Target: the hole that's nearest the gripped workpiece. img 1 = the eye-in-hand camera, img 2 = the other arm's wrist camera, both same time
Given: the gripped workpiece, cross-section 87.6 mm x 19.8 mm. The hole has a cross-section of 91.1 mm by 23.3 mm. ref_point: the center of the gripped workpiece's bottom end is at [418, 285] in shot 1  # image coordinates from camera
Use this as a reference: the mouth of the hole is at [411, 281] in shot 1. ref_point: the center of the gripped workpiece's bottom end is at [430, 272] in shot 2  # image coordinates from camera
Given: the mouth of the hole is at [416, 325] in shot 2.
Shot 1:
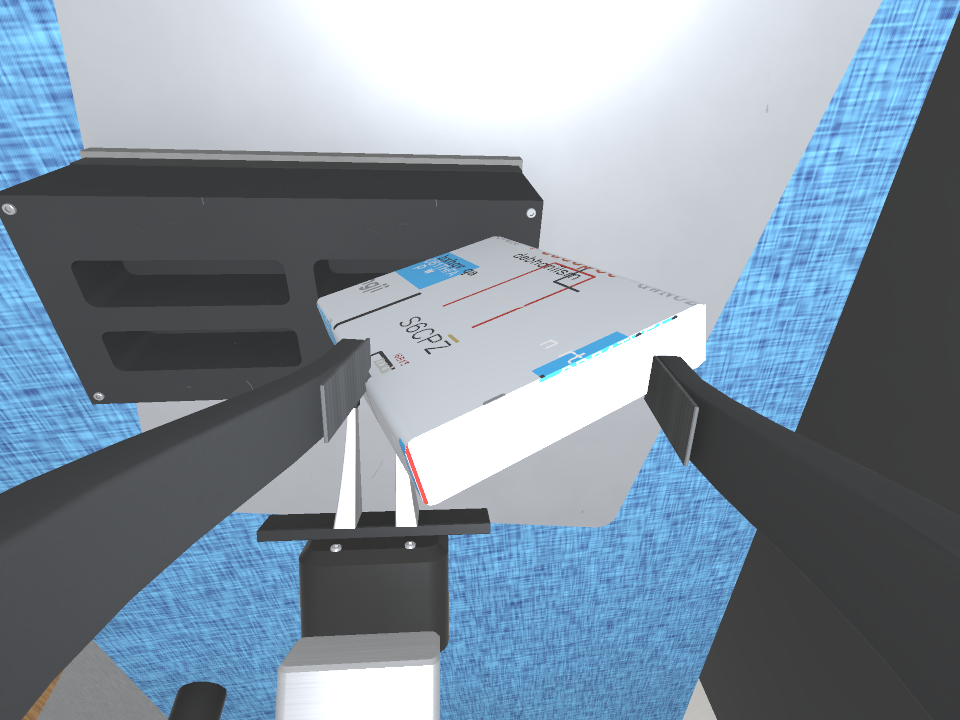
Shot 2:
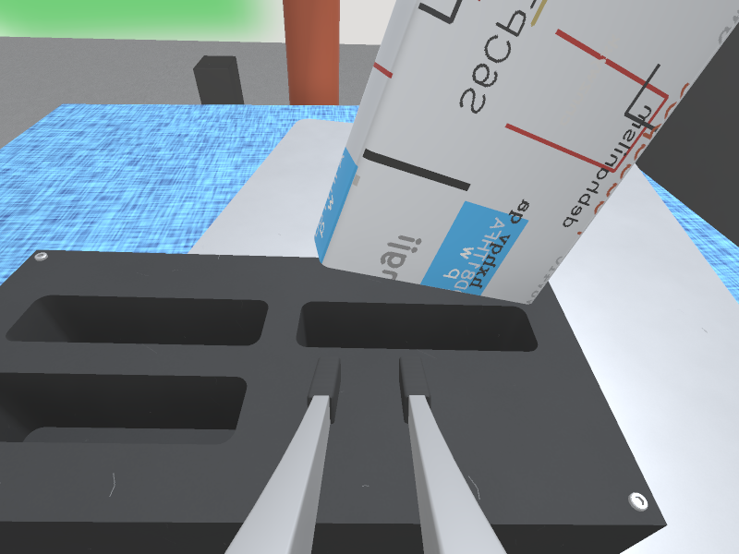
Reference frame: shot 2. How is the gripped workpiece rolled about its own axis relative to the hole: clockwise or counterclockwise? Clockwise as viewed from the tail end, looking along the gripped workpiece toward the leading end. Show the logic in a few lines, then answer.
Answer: Across its leading end, its midline runs from [316, 249] to [519, 290]
Matched to the hole, that would run from [315, 234] to [530, 304]
So it's rolled about 13° counterclockwise
Answer: counterclockwise
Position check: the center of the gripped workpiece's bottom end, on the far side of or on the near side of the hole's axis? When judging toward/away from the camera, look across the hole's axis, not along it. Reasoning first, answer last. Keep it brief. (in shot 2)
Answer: Shot 2: leading end at [430, 272], hole at [416, 325]
Shot 1: leading end at [418, 285], hole at [411, 281]
Let g be the gap along the axis, d the offset away from shot 2's camera, and s the offset to the right in shot 2
s ≈ 1.8 mm
In shot 2 it looks 20.1 mm out along the axis: 0.67 g + 0.75 d - 0.01 s = 20.1
In shot 1 it looks 1.7 mm out along the axis: 0.42 g - 0.9 d + 0.15 s = 1.7
Solving: g = 20.9 mm, d = 8.2 mm
Answer: far side
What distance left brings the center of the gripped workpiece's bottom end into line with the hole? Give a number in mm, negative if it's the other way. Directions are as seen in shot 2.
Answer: 1.8
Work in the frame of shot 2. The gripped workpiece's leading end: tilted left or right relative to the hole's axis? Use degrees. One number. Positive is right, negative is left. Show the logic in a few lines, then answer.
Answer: Leading end at [430, 272]
50 mm back along its center line: [501, 141]
If it were straight, that would be at [454, 139]
The difference has a component of 49.8 px right
At about 3.45 px/mm, that's 49.8 / 3.45 = 14.4 mm
Its tail end leans asin(14.4 / 50) = 17° that way, so its leading end points left
Answer: -17
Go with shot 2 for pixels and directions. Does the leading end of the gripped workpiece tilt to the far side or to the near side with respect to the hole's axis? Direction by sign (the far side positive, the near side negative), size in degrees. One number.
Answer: -14
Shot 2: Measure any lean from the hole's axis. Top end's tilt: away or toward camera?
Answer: away
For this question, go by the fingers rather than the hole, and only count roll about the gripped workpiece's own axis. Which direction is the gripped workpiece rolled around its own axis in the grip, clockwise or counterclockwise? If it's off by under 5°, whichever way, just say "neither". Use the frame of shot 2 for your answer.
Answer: counterclockwise
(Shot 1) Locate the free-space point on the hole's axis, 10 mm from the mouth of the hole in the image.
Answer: [411, 290]
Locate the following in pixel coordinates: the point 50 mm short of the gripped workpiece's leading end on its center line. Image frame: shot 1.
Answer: [464, 318]
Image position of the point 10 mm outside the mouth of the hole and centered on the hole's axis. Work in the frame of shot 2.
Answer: [419, 307]
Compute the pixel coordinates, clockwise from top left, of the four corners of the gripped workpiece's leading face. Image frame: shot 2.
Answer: [312, 233], [507, 276], [532, 305], [320, 266]
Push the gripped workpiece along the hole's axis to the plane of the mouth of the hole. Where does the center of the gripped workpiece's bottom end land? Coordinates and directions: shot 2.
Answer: [423, 311]
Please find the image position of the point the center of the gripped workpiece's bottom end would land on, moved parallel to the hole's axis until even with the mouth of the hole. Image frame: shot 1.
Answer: [418, 267]
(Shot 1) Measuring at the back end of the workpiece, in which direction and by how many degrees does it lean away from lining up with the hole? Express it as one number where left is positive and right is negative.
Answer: -19°
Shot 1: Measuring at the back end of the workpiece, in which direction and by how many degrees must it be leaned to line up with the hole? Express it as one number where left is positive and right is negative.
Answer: +19°
